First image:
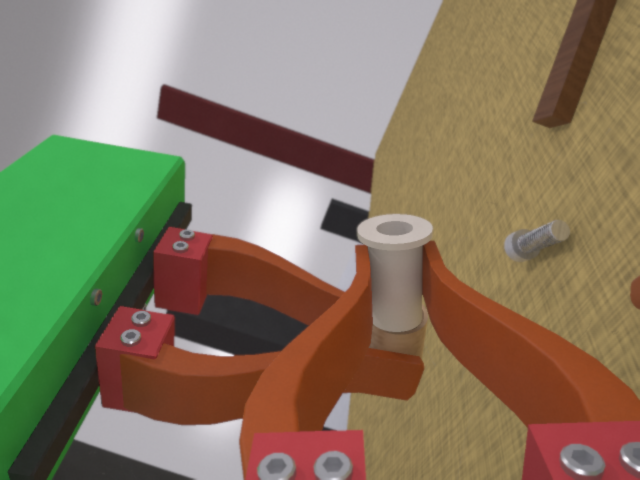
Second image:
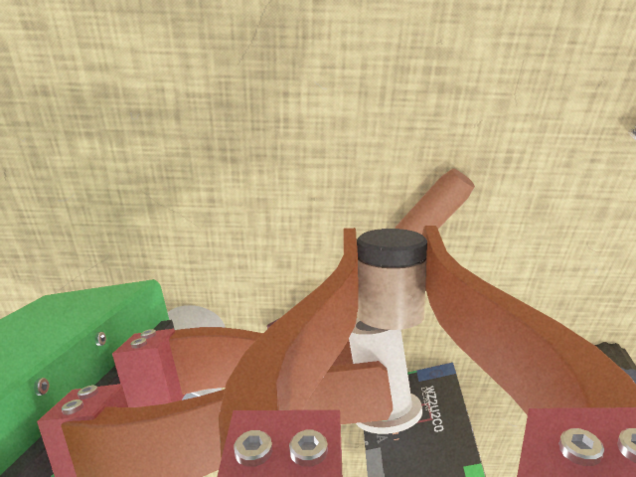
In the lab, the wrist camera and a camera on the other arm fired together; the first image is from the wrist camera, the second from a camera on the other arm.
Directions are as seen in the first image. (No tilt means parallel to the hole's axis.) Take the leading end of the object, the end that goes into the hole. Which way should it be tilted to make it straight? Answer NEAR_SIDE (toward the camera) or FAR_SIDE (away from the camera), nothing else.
FAR_SIDE

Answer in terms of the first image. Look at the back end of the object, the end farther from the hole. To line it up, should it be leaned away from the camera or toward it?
Toward it

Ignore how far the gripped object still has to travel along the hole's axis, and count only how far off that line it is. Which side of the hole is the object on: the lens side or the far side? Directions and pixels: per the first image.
the lens side

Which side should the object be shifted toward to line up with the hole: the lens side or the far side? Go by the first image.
the far side

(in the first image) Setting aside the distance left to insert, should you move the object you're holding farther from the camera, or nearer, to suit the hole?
Farther

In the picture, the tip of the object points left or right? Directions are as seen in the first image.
right
